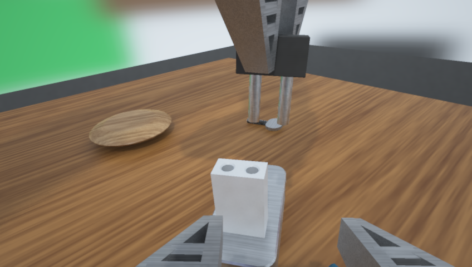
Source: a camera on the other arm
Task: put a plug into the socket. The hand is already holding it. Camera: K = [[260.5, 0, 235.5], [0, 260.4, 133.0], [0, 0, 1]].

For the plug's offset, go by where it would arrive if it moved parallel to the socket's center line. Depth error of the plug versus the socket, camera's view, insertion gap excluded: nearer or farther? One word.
nearer
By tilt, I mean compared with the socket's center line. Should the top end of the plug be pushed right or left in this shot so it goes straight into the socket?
Left.
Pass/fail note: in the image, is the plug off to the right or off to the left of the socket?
Off to the right
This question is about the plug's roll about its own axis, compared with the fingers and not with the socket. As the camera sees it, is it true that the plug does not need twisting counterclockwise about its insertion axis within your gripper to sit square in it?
Yes
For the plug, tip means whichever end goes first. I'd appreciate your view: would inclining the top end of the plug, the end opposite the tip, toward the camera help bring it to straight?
Yes
